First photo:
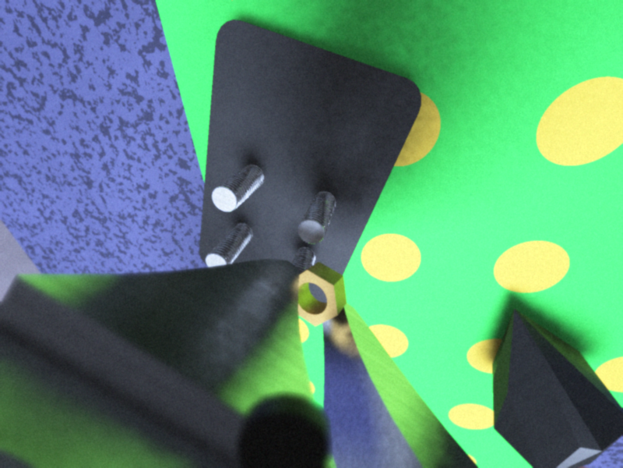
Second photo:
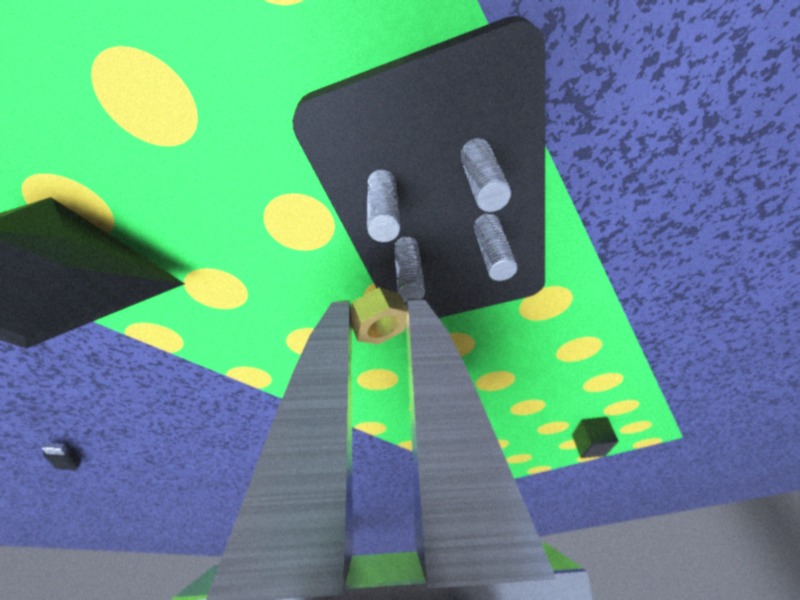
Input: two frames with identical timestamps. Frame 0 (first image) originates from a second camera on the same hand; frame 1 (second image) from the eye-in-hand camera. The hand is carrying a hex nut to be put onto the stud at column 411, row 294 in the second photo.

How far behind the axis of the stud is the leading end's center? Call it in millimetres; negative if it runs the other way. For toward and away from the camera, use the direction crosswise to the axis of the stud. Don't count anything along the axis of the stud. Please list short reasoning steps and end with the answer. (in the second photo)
The second photo: leading end at (374, 306), stud at (411, 294)
The first photo: leading end at (322, 287), stud at (311, 232)
Let g be the gap along the axis, d the offset away from the second photo's camera, and s the offset to the right in the second photo
s ≈ -12.9 mm
In the second photo it looks 2.7 mm out along the axis: 0.74 g + 0.67 d + 0.05 s = 2.7
In the first photo it looks 15.1 mm out along the axis: 0.53 g - 0.83 d - 0.16 s = 15.1
Solving: g = 11.9 mm, d = -8.1 mm
Answer: -8.1
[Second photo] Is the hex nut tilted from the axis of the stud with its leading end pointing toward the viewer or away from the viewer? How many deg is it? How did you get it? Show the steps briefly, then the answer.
Leading end at (374, 306)
10 mm back along its center line: (385, 331)
If it were straight, that would be at (374, 331)
The difference has a component of 1.5 px away from the viewer
At about 1.98 px/mm, that's 1.5 / 1.98 = 0.8 mm
Its rear end leans asin(0.8 / 10) = 5° that way, so its leading end points toward the viewer
Answer: 5 degrees toward
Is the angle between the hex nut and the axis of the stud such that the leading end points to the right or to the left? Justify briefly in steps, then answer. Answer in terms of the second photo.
Leading end at (374, 306)
10 mm back along its center line: (385, 331)
If it were straight, that would be at (374, 331)
The difference has a component of 11.0 px to the right
At about 3.3 px/mm, that's 11.0 / 3.3 = 3.3 mm
Its rear end leans asin(3.3 / 10) = 19° that way, so its leading end points to the left
Answer: Left
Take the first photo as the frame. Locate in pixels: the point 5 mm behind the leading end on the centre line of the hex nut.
(316, 294)
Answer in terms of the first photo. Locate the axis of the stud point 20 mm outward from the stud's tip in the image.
(295, 266)
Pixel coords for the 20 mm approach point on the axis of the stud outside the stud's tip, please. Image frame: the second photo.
(416, 339)
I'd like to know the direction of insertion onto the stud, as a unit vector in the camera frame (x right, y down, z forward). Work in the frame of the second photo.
[-0.06, -0.75, 0.66]
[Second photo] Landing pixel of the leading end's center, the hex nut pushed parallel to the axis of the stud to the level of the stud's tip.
(373, 280)
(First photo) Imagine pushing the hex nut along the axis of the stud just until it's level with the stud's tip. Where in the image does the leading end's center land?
(328, 266)
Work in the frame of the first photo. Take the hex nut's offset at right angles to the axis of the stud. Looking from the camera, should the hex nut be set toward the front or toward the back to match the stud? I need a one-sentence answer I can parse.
It should be set toward the front.
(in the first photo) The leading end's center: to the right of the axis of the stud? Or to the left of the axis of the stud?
Right
